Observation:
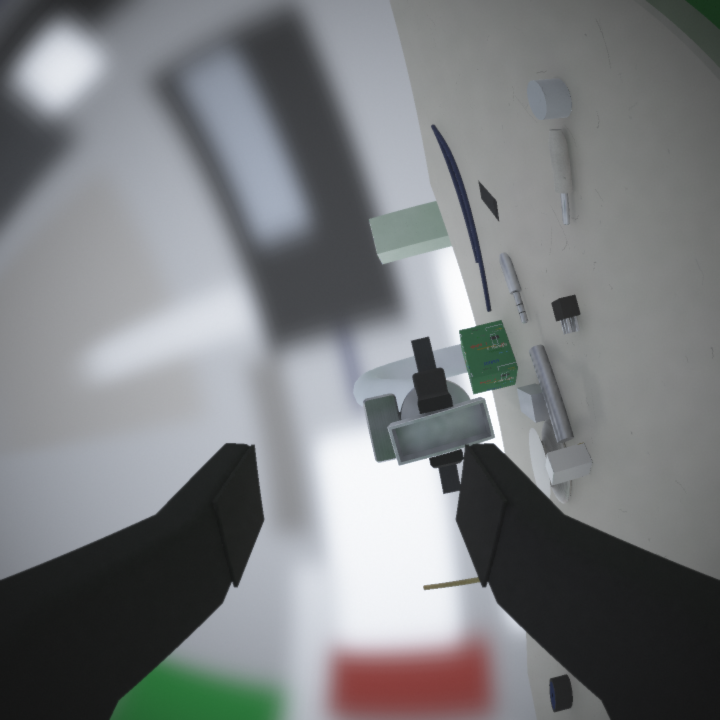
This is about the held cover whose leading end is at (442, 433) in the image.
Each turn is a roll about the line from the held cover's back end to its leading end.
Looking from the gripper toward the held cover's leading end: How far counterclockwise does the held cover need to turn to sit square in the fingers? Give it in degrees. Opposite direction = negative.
4
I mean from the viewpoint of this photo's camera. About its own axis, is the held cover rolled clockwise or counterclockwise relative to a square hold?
counterclockwise
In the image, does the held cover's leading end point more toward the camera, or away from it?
toward
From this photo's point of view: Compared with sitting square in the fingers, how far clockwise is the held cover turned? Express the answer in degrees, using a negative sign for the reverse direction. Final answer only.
-4
